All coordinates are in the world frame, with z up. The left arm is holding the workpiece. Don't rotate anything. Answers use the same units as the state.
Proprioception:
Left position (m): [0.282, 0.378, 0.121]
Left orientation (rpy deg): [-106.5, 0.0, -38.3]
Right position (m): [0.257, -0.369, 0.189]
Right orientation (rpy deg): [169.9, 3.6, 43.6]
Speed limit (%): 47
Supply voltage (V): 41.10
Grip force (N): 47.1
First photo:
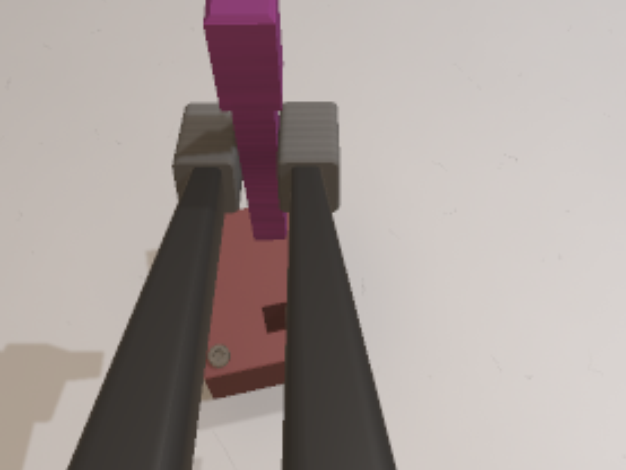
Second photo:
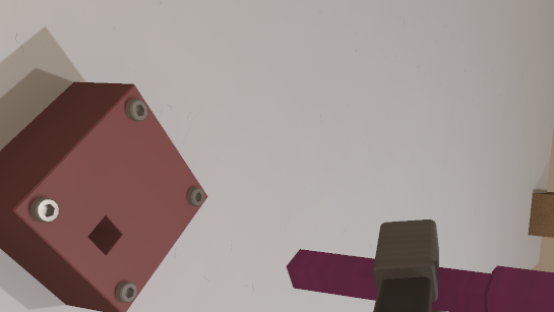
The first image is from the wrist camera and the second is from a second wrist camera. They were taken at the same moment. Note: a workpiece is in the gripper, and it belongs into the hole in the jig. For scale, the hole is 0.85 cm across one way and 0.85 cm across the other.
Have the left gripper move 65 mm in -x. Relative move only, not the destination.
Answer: [-0.065, 0.000, 0.000]
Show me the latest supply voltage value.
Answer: 41.10 V
